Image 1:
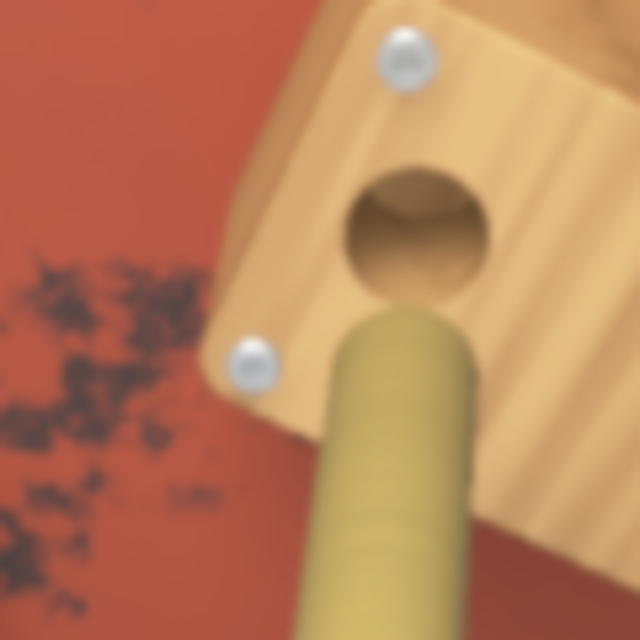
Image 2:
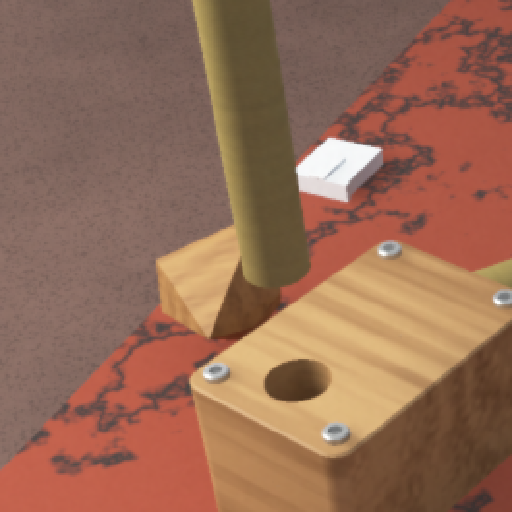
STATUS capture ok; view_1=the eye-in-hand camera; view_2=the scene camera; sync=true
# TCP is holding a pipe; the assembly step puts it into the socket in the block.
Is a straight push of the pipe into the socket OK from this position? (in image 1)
Yes. It's lined up and straight, so push it straight in.
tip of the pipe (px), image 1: [404, 376]
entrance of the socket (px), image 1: [416, 239]
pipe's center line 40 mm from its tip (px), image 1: [380, 626]
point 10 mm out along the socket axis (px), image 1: [412, 286]
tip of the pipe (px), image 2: [277, 268]
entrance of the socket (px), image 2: [298, 380]
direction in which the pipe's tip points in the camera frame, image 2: [0.02, 0.78, 0.63]
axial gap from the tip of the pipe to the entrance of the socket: 28.3 mm
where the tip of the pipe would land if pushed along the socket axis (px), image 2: [295, 380]
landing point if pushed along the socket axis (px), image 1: [416, 234]
